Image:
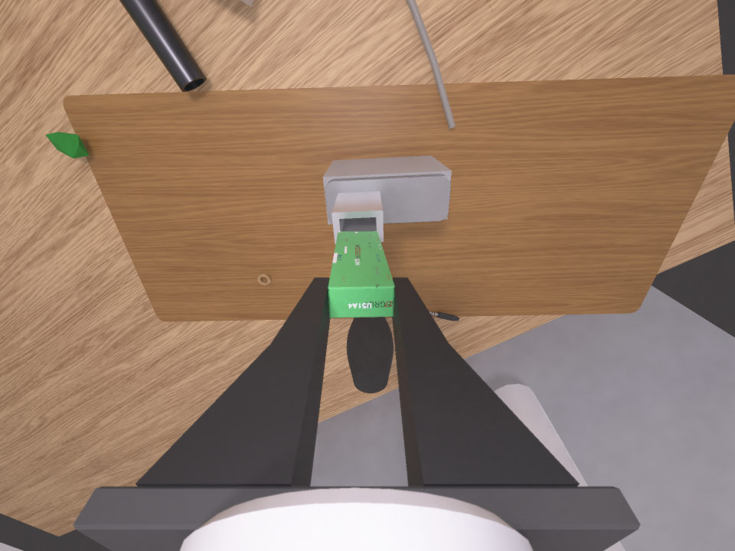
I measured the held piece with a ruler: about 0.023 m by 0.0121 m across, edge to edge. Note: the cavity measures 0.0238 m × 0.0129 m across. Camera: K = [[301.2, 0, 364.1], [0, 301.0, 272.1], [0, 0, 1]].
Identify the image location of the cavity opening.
(358, 227)

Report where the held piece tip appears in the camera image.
(357, 241)

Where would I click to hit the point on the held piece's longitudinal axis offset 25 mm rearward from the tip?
(358, 254)

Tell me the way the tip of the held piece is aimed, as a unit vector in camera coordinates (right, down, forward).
[-0.04, -0.37, 0.93]

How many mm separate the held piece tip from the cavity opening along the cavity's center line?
19.9 mm

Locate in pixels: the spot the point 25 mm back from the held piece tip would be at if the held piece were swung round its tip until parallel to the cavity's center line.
(356, 260)

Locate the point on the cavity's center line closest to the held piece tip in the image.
(357, 239)

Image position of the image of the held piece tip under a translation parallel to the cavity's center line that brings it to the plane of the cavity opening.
(358, 229)

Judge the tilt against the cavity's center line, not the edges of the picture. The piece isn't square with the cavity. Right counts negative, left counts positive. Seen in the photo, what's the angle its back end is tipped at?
-2°

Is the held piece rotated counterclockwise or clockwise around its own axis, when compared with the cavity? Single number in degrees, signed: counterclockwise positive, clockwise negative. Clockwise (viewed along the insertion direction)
-3

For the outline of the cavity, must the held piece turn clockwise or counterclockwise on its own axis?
counterclockwise

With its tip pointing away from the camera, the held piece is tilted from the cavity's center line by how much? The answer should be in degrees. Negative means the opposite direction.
7
